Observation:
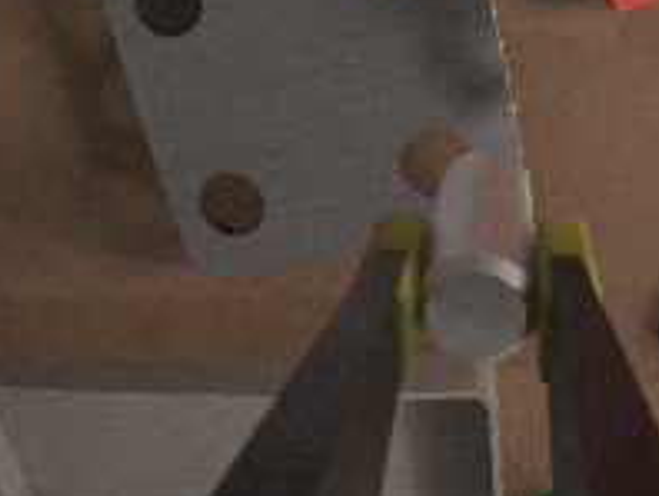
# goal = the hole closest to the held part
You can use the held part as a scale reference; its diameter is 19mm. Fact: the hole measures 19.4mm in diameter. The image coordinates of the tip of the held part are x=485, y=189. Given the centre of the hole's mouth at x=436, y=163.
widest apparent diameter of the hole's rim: 74 px
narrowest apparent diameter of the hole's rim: 69 px
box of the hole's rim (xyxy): [399, 128, 473, 197]
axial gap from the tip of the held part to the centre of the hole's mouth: 37.8 mm
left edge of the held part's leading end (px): x=450, y=187
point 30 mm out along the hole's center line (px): x=430, y=211
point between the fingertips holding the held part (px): x=480, y=252
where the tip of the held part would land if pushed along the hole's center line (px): x=483, y=132
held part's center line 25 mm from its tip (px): x=481, y=236
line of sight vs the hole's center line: 21 deg

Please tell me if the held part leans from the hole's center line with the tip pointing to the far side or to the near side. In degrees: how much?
far side, 3 deg

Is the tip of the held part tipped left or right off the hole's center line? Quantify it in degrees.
right, 3 deg

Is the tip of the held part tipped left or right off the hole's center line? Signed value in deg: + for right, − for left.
3

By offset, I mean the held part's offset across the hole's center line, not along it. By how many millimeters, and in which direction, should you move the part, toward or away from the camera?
9.2 mm away from the camera

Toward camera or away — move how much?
9.2 mm away from the camera.
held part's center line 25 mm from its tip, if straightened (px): x=487, y=242
